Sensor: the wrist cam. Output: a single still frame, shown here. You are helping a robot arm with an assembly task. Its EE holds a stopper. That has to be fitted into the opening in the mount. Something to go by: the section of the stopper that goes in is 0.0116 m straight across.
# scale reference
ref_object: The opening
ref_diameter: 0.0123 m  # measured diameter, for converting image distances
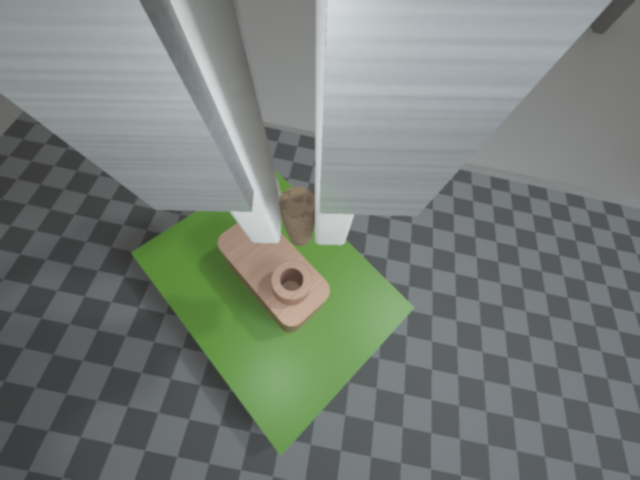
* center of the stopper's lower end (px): (300, 236)
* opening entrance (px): (291, 279)
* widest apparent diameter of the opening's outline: 24 px
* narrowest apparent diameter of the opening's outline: 23 px
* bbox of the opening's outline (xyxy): [279, 268, 303, 291]
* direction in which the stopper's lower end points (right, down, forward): [0.00, 0.45, 0.89]
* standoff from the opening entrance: 40 mm
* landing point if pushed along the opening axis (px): (295, 267)
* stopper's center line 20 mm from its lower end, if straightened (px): (304, 211)
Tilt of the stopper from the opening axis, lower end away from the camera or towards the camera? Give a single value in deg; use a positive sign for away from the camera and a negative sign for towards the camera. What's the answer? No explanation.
-2
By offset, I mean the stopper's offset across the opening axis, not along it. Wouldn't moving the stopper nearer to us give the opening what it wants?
Yes
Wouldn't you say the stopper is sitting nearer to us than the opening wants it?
No
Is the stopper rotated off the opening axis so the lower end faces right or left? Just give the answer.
right
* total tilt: 6°
